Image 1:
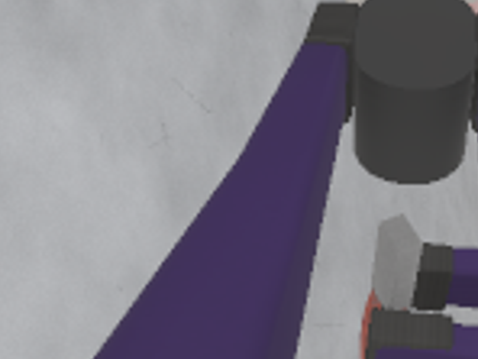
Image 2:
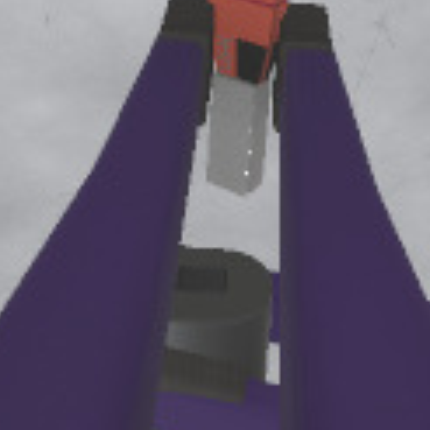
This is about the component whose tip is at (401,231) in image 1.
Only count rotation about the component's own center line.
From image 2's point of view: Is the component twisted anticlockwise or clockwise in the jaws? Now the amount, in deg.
Clockwise, 31 degrees

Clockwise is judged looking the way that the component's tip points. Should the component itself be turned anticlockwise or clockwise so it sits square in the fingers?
Anticlockwise

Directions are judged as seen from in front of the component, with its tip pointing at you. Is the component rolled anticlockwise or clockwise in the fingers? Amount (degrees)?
Anticlockwise, 31 degrees
